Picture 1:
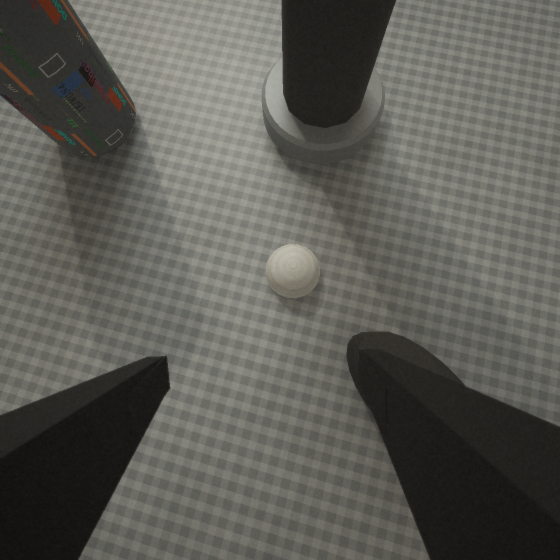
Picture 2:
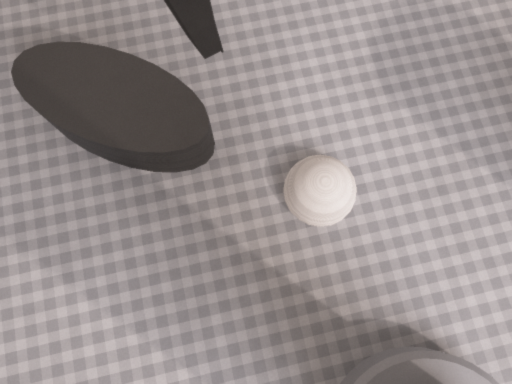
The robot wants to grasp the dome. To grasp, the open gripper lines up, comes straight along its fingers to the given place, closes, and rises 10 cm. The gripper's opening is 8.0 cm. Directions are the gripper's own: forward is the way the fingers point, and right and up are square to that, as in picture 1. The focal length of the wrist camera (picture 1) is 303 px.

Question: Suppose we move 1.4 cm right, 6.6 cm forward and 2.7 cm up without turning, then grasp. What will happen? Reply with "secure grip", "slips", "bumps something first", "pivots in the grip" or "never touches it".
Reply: never touches it

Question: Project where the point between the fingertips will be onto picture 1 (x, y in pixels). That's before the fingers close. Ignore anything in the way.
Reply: (290, 279)
